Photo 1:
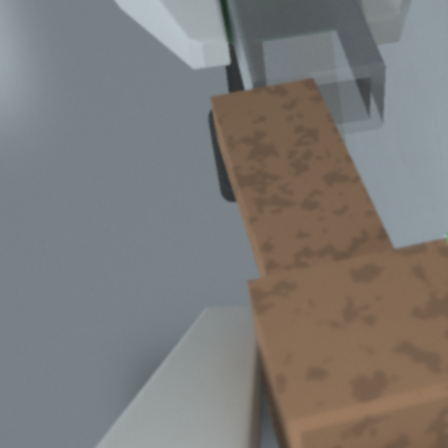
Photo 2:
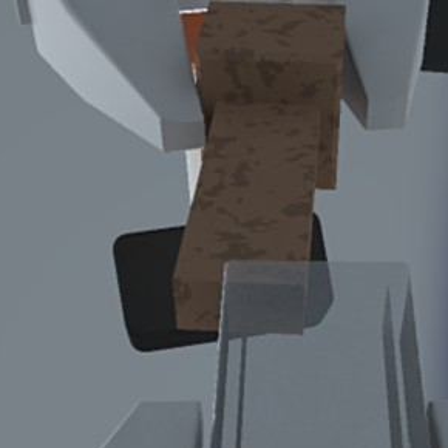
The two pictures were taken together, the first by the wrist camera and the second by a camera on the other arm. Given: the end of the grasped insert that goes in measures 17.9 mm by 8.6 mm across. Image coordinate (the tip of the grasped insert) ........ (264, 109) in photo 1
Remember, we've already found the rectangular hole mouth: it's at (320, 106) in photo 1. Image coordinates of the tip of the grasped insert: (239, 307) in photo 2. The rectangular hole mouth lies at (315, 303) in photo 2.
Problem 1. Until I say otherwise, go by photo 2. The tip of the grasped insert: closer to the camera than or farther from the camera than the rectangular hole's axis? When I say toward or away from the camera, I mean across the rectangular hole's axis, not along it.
farther
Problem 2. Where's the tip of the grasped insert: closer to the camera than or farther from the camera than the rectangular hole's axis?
farther
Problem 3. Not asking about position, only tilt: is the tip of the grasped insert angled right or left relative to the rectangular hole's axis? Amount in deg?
3° left
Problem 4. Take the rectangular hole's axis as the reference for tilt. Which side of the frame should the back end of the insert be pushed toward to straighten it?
Left
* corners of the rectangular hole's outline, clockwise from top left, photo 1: (268, 92), (371, 76), (369, 119), (272, 134)
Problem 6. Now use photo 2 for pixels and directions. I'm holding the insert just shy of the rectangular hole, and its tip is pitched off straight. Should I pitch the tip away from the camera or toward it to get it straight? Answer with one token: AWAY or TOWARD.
AWAY
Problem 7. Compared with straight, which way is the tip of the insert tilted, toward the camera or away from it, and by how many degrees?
Toward the camera, 4°
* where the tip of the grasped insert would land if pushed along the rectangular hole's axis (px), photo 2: (238, 321)
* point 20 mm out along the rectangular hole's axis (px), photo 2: (314, 211)
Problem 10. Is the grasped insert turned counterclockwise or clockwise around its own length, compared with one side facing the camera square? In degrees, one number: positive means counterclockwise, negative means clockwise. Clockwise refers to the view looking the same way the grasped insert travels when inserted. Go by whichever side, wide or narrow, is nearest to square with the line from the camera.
-9
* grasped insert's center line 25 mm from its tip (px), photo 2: (255, 209)
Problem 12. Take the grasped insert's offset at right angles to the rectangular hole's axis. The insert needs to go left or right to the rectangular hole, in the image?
Right
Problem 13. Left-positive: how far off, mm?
10.4 mm
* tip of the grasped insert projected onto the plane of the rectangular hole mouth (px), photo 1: (261, 99)
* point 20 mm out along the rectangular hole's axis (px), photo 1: (345, 181)
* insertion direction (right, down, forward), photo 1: [-0.21, -0.80, 0.55]
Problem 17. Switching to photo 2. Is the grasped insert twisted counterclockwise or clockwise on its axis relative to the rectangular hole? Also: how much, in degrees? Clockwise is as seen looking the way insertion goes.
0°
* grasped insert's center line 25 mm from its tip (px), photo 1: (299, 198)
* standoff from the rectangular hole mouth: 2.7 mm
